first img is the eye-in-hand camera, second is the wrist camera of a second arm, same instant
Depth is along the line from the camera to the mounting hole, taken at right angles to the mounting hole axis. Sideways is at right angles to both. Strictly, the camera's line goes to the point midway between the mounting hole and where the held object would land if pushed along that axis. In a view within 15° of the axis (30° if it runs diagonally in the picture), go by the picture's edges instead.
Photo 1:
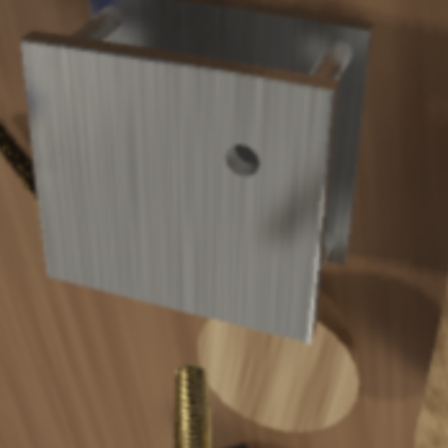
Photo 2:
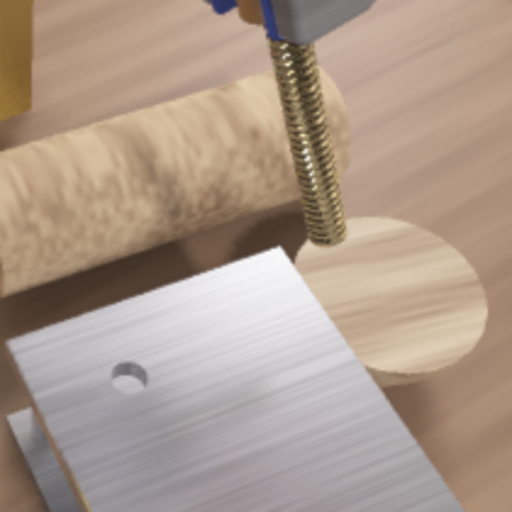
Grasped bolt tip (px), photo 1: (191, 376)
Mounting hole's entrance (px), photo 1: (242, 160)
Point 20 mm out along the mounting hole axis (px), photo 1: (201, 220)
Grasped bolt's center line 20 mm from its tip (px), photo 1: (192, 439)
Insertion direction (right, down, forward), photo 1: [0.36, -0.57, 0.74]
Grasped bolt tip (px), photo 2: (328, 236)
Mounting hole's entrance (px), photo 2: (129, 377)
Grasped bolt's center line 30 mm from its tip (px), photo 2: (295, 67)
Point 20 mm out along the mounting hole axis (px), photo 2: (142, 310)
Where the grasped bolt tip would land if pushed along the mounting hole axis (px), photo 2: (291, 321)
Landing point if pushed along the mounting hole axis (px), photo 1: (235, 299)
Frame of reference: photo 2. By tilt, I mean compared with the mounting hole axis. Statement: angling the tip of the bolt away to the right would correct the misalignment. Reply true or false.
false
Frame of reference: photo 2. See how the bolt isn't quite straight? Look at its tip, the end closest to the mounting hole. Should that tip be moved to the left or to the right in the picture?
Left
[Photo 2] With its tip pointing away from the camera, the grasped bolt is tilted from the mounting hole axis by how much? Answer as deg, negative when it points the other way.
-7
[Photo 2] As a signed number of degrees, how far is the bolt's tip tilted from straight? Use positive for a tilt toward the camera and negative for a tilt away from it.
+7°
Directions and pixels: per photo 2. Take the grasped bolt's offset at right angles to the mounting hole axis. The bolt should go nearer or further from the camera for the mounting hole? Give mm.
Nearer, 21.6 mm.
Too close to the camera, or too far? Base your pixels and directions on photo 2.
Too far.
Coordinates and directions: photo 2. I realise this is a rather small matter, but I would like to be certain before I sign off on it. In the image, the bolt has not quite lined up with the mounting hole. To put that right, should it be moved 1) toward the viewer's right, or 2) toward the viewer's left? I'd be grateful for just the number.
2
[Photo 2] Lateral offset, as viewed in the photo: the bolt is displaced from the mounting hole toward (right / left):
Right
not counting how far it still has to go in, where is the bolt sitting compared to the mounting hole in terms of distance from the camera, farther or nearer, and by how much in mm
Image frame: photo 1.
farther, 29.4 mm
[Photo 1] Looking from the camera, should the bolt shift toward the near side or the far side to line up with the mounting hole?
Near side
